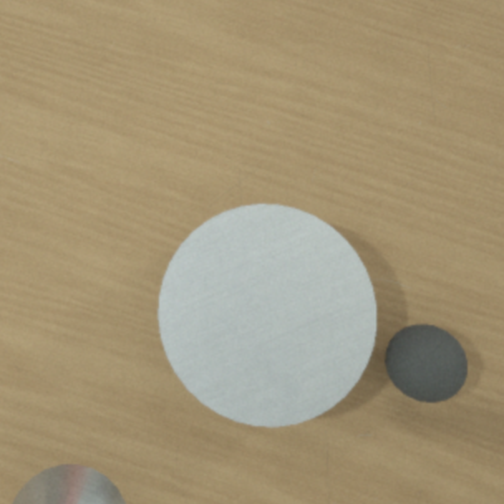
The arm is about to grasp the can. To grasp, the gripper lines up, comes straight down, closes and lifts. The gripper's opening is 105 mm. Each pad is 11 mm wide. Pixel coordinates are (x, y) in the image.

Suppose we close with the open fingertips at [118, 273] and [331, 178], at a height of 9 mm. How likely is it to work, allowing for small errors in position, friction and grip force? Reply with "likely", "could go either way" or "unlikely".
unlikely
